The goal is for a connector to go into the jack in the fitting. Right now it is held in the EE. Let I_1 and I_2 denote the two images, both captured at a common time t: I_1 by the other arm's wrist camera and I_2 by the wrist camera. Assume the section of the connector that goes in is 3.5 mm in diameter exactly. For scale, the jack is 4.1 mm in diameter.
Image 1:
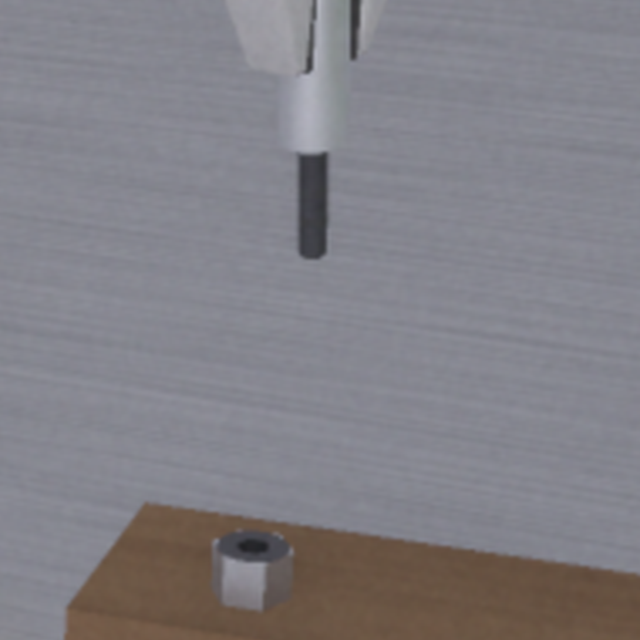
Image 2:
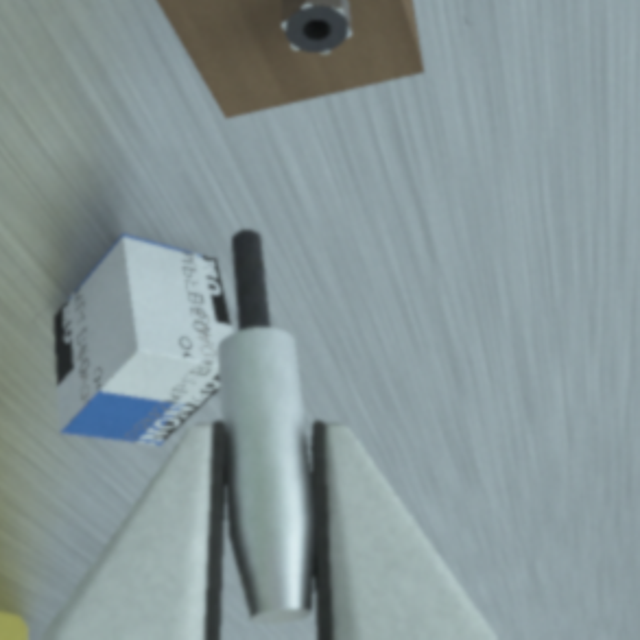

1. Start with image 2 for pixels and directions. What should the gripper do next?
Tilt the connector's rear end 5.4 degrees to the left, pivoting on its tip. Move the connector 9.5 mm to the right. Then slide it straight in.
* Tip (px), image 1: (312,255)
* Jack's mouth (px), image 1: (253,546)
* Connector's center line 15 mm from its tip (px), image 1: (312,133)
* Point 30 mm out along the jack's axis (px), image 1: (265,313)
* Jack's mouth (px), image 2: (316,29)
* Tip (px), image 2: (245,234)
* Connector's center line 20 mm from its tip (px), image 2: (261,400)
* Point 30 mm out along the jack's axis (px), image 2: (325,202)
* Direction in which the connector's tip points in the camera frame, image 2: [-0.09, -0.75, 0.65]
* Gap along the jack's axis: 34.7 mm
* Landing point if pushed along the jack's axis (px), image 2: (250,29)
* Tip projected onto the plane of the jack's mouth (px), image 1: (295,522)
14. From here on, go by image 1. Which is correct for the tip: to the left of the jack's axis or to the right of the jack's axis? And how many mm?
Right, 5.0 mm
